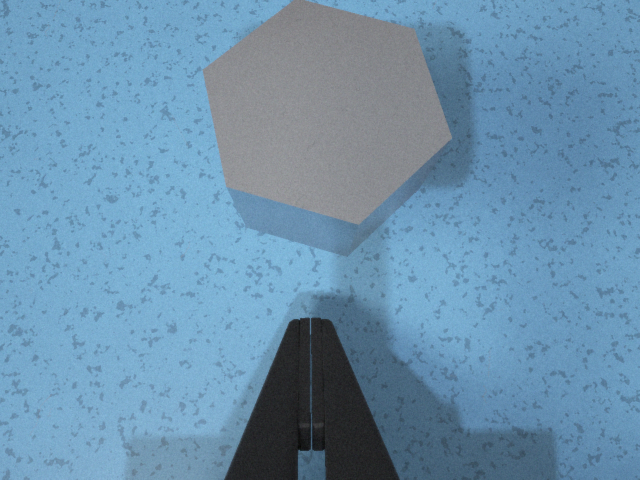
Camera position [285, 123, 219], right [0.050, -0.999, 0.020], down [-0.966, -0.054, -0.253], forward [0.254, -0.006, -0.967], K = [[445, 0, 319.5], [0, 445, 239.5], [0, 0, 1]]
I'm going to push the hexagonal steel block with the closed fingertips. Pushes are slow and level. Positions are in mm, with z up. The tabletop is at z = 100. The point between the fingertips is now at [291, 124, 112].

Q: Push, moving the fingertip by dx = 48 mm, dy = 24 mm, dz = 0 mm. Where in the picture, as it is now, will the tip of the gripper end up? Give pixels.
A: [228, 137]

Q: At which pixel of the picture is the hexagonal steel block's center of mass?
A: [323, 136]

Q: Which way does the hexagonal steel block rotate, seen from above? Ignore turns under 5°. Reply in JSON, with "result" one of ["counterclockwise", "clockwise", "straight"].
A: {"result": "clockwise"}

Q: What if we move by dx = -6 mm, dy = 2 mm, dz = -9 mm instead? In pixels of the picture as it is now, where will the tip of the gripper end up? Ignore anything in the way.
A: [299, 356]
